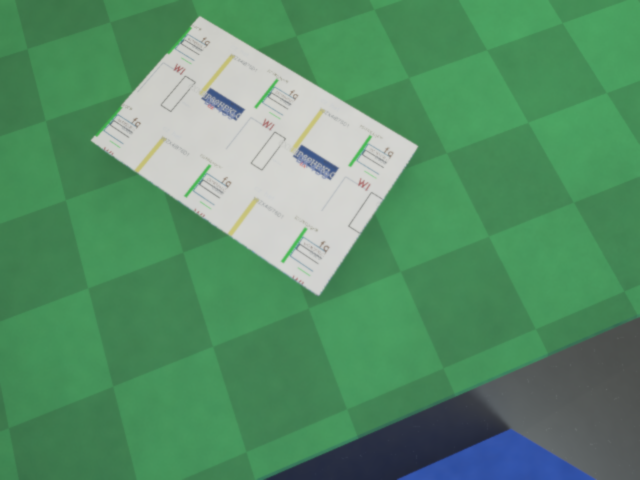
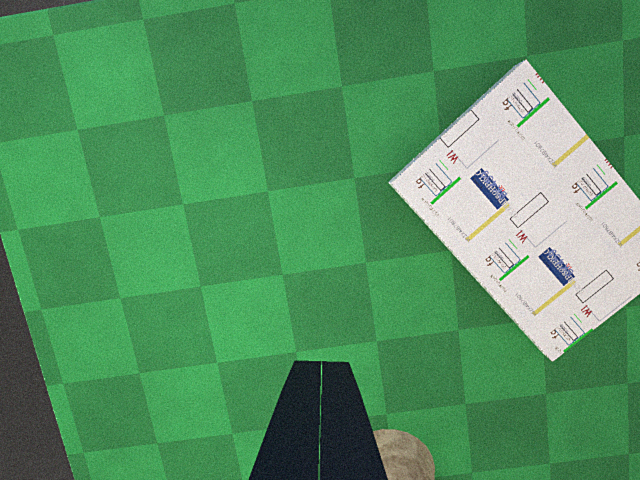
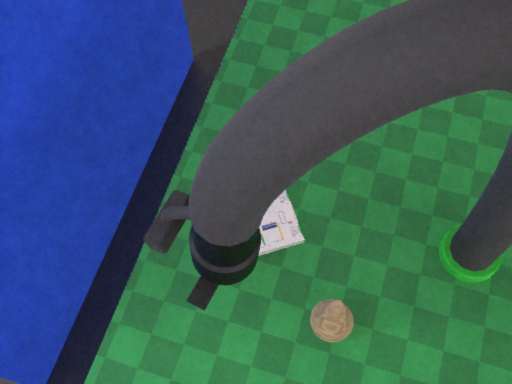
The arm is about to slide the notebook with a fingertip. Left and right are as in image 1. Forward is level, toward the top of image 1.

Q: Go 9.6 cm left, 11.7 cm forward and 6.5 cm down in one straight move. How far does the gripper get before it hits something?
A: All the way
